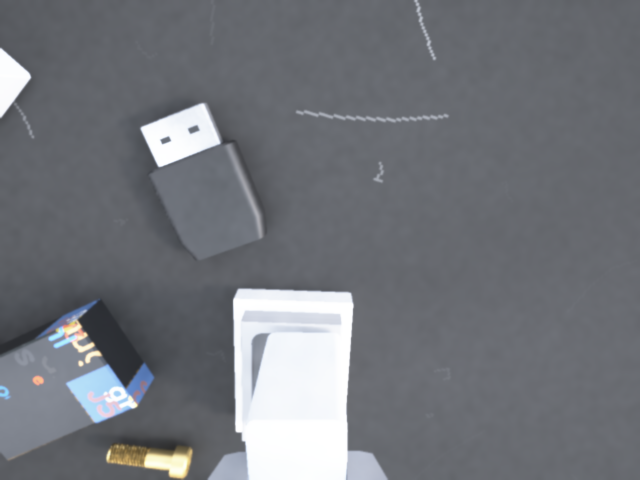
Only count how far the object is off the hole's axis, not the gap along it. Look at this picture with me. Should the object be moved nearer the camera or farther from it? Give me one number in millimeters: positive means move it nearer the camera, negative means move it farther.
-2.5 mm

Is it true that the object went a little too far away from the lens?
No

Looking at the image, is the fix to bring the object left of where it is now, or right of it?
The fix is to bring it left.

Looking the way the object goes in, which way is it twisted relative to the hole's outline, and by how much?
Counterclockwise, 3°

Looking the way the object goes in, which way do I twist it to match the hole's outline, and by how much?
Clockwise, 3°

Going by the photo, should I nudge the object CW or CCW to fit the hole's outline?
Nudge it 3° CW.
